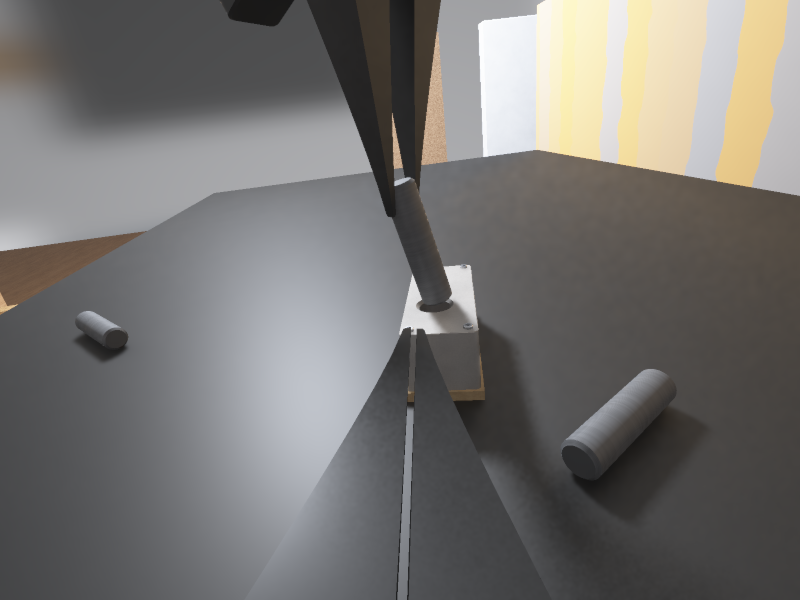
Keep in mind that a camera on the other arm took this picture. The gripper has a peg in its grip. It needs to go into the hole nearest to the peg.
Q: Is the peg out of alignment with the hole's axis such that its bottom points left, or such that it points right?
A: Right

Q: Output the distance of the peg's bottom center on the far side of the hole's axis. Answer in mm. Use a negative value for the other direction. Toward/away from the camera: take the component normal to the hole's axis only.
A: 3

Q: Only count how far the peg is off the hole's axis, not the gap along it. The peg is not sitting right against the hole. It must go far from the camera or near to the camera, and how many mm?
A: Near to the camera, by 3 mm.

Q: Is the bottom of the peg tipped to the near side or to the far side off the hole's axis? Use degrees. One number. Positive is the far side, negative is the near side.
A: 2

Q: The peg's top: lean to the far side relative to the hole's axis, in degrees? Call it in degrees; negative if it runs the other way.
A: -2
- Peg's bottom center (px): x=438, y=299
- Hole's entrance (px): x=434, y=304
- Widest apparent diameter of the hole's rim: 31 px
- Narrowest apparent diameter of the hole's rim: 13 px
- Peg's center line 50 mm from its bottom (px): x=412, y=227
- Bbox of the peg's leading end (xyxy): [426, 292, 450, 305]
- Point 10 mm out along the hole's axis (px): x=433, y=289
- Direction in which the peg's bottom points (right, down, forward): [0.33, 0.85, 0.40]
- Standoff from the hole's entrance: 2 mm
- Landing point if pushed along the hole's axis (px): x=438, y=301
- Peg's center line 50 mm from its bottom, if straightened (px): x=431, y=222
